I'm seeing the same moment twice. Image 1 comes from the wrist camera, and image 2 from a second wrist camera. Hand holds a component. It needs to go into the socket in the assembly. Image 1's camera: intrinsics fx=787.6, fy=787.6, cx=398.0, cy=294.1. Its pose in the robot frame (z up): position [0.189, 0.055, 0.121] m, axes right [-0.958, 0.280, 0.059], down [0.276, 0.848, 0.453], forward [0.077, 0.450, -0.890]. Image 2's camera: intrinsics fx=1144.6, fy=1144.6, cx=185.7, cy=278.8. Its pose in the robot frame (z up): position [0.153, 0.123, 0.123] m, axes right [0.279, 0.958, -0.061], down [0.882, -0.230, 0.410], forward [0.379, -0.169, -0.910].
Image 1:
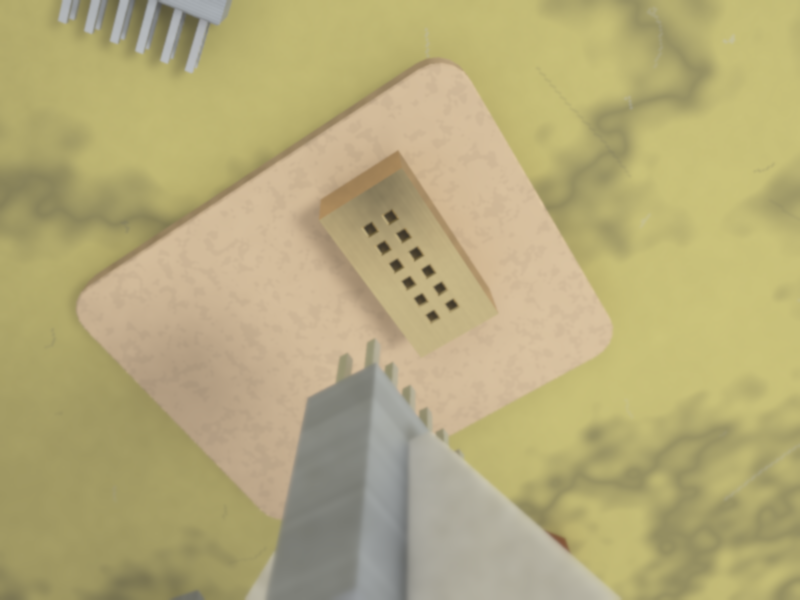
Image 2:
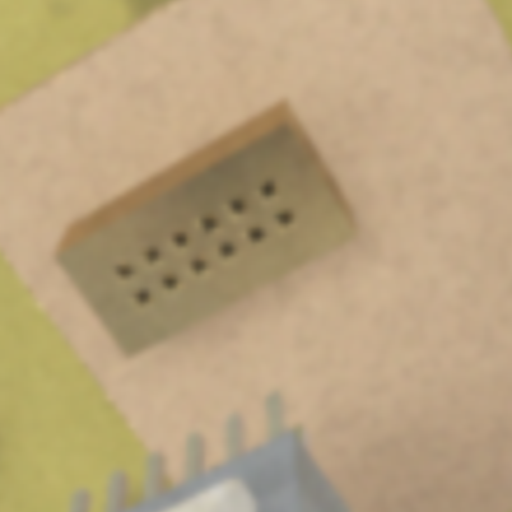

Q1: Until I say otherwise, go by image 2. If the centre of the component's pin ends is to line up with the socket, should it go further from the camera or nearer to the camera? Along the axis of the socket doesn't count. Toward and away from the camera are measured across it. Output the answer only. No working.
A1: Nearer
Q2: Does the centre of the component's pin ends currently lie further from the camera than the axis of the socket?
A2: Yes
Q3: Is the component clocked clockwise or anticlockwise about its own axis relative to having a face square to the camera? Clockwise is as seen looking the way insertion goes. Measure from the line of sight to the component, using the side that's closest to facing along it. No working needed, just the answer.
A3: Anticlockwise
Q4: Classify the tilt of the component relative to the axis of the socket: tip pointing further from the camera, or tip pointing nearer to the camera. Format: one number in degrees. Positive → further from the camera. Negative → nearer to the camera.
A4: -5
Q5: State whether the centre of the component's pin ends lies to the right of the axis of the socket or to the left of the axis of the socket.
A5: Right
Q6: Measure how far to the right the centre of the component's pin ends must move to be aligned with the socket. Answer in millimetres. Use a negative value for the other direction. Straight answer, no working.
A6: -0.9
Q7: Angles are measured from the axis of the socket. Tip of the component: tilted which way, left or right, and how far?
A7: 3° to the left
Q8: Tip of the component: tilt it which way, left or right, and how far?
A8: 3° to the right
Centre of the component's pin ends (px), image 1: (403, 407)
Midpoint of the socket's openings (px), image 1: (412, 268)
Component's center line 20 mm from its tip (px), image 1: (399, 545)
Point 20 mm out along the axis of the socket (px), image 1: (423, 335)
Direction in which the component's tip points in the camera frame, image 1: [0.02, -0.49, 0.87]
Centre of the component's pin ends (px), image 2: (188, 463)
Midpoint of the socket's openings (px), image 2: (203, 246)
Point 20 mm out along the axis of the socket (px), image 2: (192, 334)
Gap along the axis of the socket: 34.9 mm
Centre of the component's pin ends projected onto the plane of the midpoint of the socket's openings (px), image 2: (208, 277)
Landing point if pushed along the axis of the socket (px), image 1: (388, 272)
